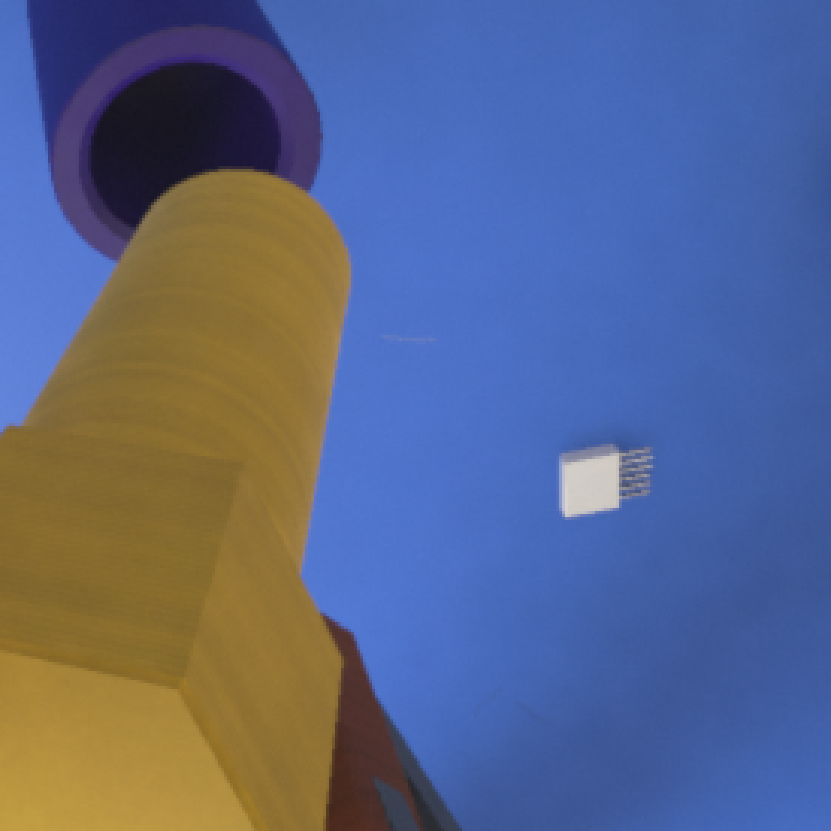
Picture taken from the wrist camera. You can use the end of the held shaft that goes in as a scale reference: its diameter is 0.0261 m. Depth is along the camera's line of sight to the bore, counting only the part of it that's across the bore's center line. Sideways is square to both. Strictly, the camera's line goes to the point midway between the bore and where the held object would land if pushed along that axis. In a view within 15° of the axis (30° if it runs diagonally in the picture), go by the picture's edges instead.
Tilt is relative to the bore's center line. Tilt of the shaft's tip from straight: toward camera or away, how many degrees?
Away, 14°
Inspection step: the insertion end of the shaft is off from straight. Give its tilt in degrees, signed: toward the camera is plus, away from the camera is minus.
-14°
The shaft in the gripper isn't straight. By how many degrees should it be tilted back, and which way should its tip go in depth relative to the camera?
14°, tip toward the camera
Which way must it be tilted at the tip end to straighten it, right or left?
left
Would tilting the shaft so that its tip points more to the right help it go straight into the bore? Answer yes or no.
no
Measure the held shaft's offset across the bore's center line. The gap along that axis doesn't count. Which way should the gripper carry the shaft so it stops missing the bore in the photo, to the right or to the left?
It should carry it to the left.
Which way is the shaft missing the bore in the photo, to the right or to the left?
It's missing it to the right.
